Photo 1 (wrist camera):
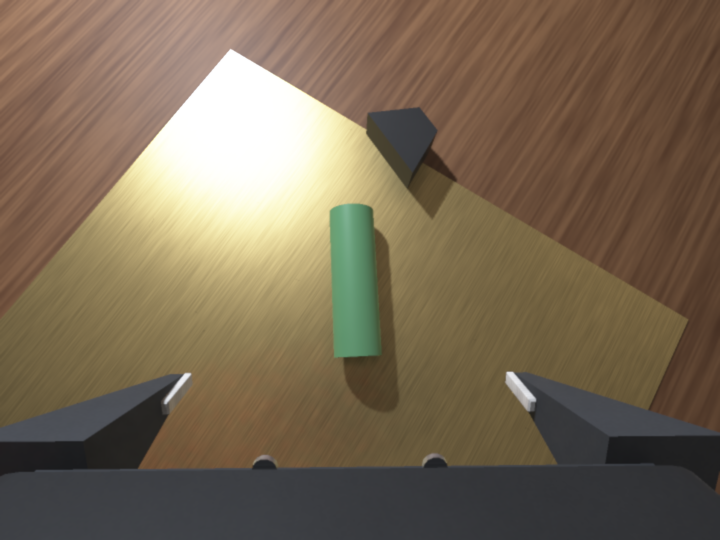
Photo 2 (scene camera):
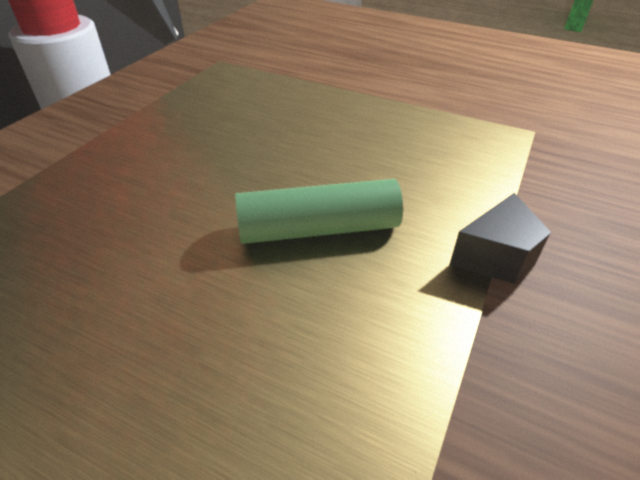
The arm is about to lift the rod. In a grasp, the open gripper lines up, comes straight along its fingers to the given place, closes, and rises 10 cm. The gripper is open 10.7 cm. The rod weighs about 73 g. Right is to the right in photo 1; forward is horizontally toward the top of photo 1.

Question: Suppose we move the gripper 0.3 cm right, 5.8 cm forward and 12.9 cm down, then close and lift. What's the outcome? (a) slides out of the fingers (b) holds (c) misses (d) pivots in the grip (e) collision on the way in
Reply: b

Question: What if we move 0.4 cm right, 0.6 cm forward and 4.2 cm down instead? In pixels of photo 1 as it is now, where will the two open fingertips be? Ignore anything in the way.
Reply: [238, 360] and [476, 359]

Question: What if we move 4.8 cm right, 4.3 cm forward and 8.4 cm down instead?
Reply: [341, 294] and [525, 294]

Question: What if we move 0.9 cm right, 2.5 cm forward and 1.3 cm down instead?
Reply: [234, 310] and [509, 310]

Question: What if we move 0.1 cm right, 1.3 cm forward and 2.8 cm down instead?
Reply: [224, 342] and [479, 341]
